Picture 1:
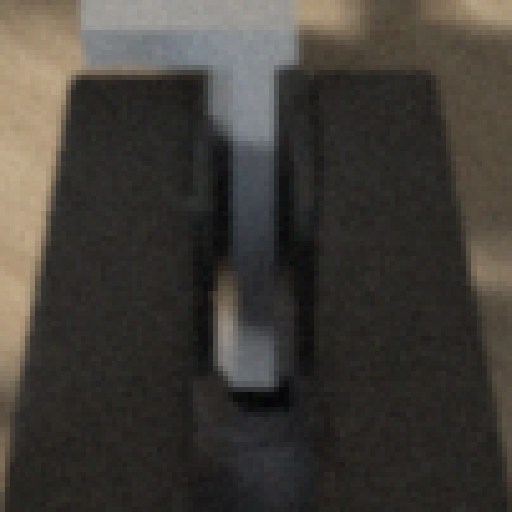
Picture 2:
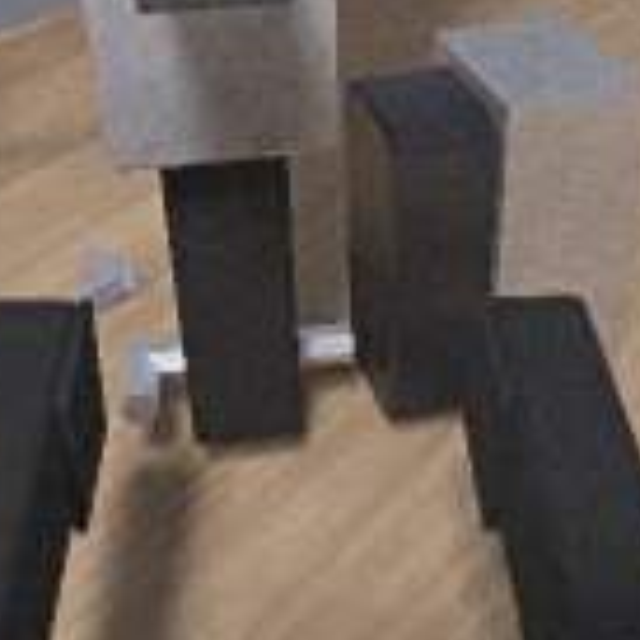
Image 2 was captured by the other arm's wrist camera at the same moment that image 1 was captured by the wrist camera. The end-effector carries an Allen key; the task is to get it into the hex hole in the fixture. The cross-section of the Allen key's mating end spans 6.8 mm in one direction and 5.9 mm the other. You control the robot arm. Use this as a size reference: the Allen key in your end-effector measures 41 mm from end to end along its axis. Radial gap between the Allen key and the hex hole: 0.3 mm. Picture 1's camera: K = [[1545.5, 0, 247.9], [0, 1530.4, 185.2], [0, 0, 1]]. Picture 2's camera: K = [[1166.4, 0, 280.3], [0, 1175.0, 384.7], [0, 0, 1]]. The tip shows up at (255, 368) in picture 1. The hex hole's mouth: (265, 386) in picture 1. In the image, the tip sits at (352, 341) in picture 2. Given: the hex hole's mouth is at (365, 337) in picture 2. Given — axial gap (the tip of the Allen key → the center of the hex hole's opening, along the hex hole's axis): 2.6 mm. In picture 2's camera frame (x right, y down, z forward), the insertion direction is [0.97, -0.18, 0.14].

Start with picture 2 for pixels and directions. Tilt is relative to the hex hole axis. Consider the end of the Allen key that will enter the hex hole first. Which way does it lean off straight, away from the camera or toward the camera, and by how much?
Toward the camera, 6°
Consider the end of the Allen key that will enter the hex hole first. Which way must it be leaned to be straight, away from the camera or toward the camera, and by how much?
Away from the camera, 6°
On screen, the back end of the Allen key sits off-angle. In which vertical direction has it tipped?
Up
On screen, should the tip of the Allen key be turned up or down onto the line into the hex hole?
up
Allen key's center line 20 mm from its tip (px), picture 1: (253, 200)
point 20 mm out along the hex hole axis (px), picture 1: (236, 223)
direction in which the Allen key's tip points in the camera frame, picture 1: [0.01, 0.79, 0.61]
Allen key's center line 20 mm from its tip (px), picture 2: (238, 353)
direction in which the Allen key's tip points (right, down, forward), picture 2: [0.99, -0.10, 0.05]
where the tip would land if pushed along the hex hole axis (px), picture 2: (366, 338)
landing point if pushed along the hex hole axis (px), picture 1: (258, 388)
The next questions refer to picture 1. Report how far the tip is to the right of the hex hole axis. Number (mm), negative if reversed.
-0.7
